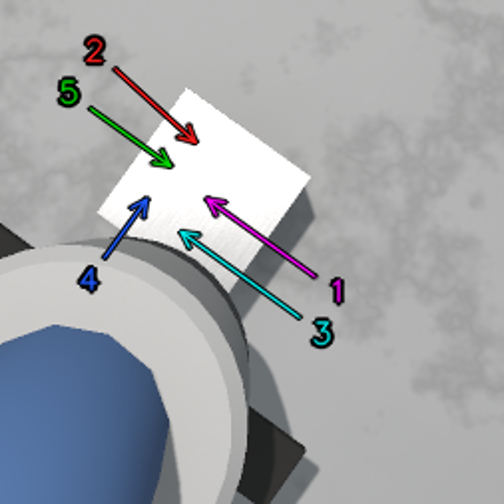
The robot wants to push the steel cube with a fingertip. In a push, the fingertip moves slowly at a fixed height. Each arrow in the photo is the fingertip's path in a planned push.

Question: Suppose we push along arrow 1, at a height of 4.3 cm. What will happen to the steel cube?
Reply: It slides along with almost no turn.

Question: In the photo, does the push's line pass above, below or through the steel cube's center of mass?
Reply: Through it

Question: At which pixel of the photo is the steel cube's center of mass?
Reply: (208, 195)

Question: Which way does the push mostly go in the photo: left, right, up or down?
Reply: left
